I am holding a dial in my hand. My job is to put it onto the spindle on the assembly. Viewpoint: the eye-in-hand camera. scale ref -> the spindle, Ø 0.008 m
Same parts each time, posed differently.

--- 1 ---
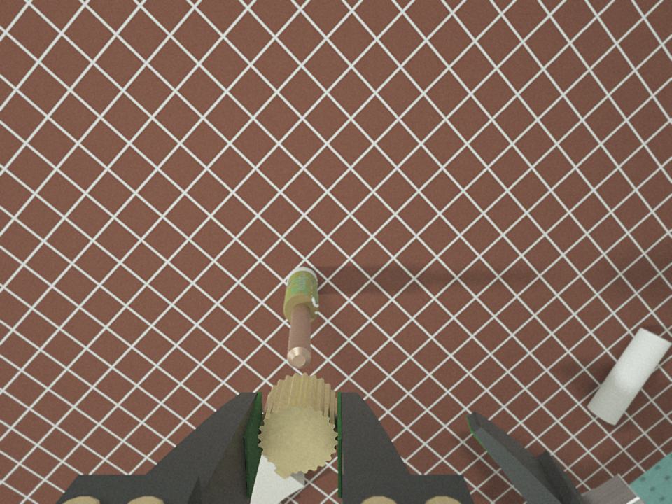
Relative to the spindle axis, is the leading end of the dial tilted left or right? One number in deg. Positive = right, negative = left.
4
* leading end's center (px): [302, 404]
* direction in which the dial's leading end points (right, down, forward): [0.00, -0.24, 0.97]

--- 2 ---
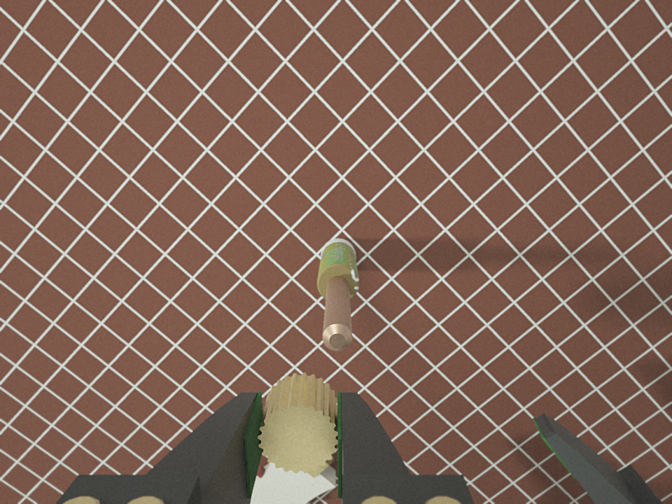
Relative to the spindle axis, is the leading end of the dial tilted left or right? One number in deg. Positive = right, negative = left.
-2
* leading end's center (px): [301, 404]
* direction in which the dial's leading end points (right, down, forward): [-0.03, -0.24, 0.97]

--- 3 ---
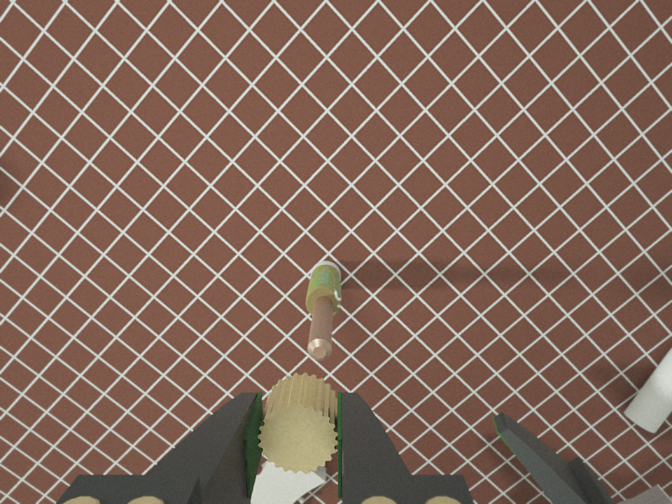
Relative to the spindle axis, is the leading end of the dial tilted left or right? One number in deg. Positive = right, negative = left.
0
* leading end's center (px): [302, 404]
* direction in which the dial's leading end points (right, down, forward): [0.00, -0.24, 0.97]

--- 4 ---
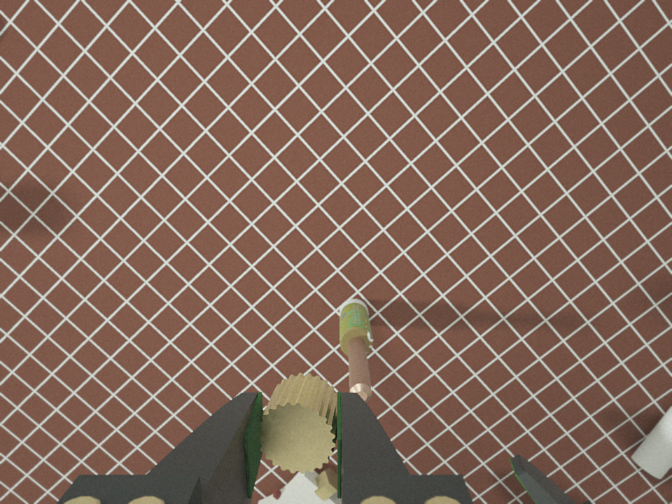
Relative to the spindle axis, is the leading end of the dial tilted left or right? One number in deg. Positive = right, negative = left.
6
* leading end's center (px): [306, 405]
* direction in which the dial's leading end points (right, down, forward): [0.12, -0.21, 0.97]

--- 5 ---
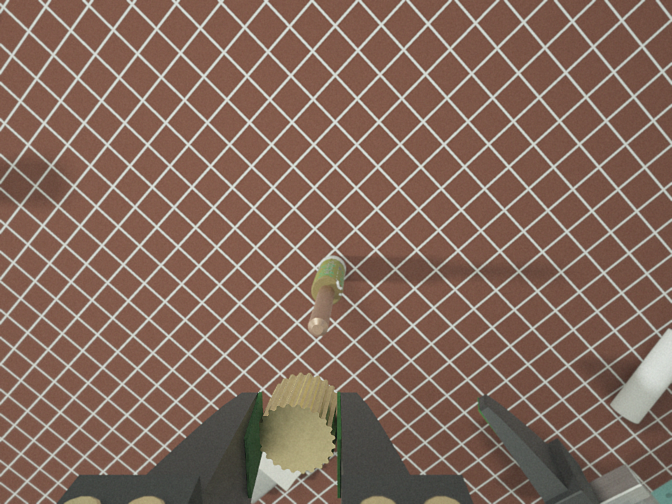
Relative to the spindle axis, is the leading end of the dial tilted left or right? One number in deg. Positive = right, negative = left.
4
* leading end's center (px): [306, 404]
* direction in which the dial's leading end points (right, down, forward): [0.13, -0.24, 0.96]

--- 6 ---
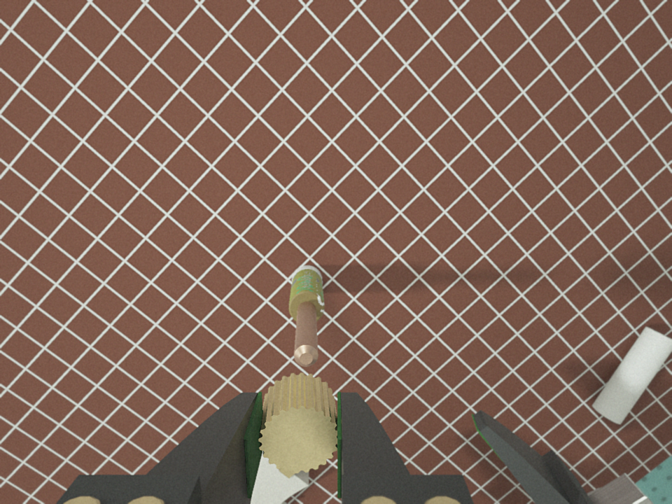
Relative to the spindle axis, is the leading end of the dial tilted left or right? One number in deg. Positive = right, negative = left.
-1
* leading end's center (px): [299, 403]
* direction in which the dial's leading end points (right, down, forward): [-0.09, -0.28, 0.96]

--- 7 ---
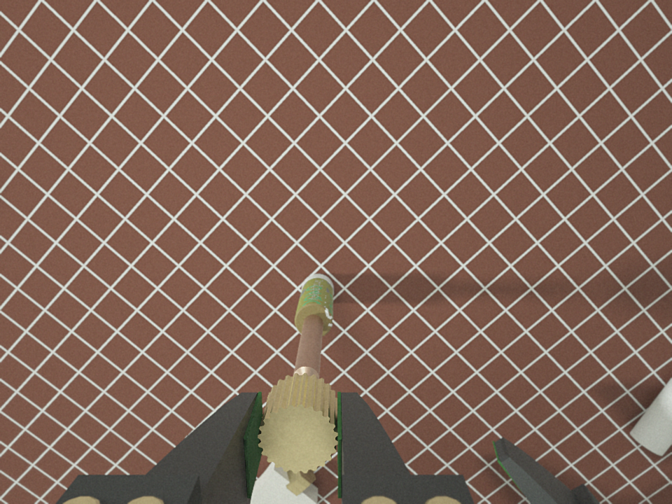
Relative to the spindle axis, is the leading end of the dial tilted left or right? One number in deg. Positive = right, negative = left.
0
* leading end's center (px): [302, 404]
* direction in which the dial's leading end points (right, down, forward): [0.00, -0.24, 0.97]

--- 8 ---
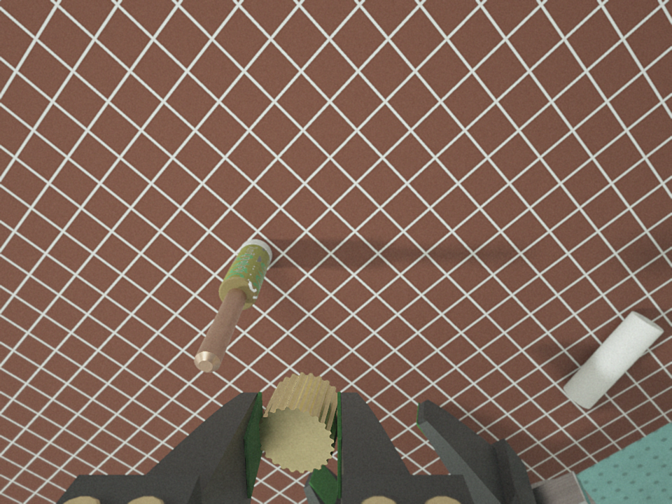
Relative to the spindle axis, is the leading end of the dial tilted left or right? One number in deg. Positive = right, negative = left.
11
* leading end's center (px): [308, 403]
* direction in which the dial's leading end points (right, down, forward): [0.17, -0.30, 0.94]
